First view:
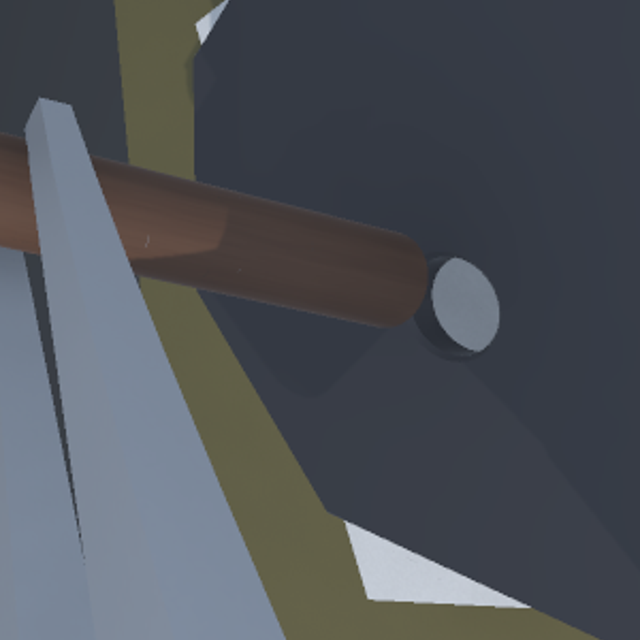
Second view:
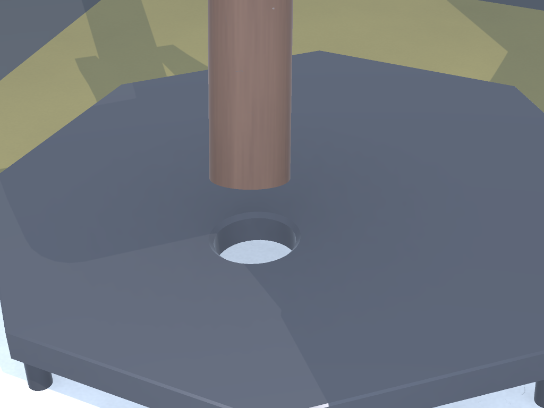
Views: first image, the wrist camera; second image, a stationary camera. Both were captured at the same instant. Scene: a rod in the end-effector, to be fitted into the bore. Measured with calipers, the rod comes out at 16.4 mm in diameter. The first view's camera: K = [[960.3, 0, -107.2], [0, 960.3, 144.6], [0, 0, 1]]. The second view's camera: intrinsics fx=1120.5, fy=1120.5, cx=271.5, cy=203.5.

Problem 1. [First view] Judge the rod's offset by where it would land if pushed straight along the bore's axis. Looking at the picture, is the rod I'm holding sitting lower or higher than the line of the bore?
higher
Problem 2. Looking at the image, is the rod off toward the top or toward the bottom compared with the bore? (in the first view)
It's off toward the top of the image.
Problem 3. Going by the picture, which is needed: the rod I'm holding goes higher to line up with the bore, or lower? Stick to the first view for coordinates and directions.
lower
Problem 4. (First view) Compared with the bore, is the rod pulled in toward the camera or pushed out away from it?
Pushed out
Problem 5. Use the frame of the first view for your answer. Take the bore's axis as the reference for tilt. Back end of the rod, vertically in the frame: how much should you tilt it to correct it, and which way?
14.9°, down
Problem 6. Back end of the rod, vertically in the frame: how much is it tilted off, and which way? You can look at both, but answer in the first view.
14.9°, up
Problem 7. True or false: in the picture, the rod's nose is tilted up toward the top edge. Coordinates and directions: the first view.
False
